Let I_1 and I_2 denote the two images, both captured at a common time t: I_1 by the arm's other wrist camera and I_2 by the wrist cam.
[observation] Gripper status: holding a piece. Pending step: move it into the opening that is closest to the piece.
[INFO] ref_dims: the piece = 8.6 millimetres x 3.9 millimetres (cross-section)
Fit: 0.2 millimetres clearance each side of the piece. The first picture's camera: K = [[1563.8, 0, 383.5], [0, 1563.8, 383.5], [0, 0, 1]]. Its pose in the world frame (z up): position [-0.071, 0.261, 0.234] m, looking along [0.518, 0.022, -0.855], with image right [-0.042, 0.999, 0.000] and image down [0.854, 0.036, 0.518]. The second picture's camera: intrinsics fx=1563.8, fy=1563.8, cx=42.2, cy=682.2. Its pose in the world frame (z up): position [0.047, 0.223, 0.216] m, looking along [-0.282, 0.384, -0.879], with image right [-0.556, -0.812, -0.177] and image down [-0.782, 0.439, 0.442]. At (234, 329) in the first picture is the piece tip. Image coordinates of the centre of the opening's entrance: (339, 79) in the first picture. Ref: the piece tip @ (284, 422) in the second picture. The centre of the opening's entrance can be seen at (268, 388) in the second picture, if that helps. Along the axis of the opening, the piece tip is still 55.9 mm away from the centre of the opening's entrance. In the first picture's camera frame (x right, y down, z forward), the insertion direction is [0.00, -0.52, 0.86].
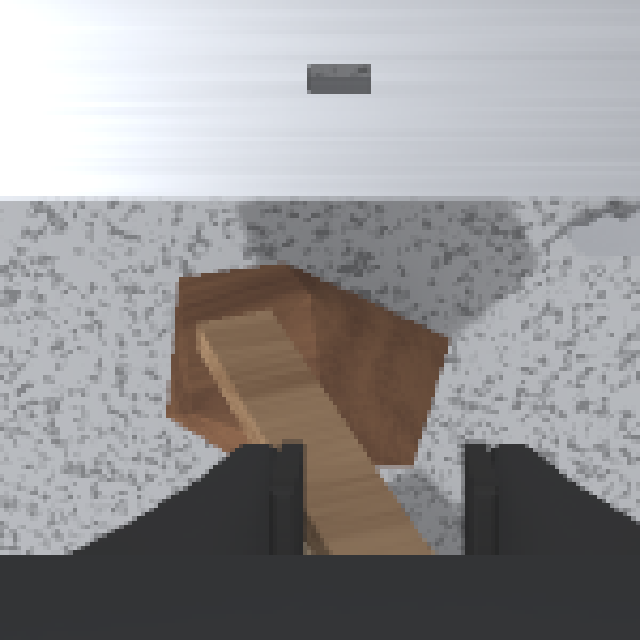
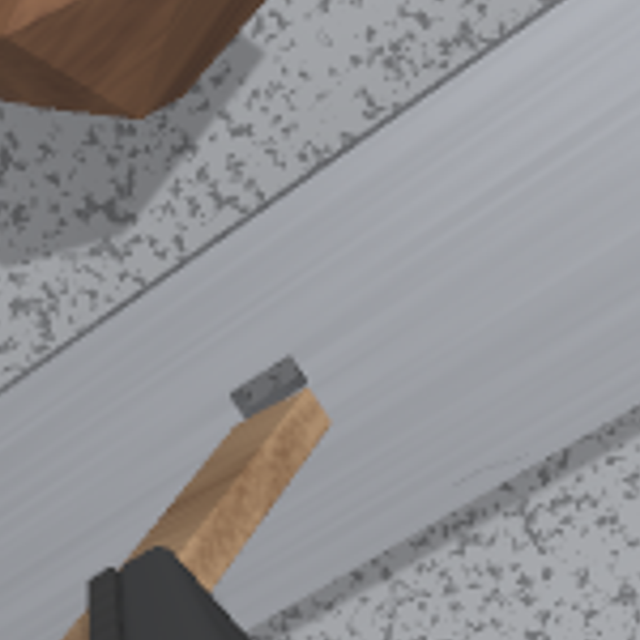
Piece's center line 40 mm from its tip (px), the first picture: (360, 534)
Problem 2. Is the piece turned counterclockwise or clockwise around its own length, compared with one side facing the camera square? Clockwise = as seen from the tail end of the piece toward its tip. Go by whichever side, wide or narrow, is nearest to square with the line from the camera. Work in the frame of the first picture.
Clockwise
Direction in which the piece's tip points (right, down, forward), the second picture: [0.46, -0.57, 0.68]
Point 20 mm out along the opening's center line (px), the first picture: (335, 134)
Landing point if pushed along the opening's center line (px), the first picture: (266, 136)
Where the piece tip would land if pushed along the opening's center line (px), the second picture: (303, 282)
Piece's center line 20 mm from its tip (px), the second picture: (194, 540)
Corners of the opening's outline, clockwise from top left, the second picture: (228, 394), (290, 354), (309, 383), (247, 422)
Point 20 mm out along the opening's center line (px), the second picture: (259, 438)
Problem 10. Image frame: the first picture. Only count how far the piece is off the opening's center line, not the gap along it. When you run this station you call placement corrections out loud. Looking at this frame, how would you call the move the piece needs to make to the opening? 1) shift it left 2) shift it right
2
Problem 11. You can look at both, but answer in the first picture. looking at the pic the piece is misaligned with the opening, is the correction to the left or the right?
to the right
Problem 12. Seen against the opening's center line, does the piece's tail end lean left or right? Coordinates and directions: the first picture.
Right
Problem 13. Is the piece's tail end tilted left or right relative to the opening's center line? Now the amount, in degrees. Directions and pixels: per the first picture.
Right, 21°
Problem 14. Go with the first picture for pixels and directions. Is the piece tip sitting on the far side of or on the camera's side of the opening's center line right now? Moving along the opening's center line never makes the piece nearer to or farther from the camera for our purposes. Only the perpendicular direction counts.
Far side
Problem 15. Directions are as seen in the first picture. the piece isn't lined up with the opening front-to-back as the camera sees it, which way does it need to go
forward, toward the camera
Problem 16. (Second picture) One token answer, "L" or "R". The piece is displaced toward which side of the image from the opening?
R
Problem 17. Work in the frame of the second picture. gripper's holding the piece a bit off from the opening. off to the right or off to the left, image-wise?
to the right
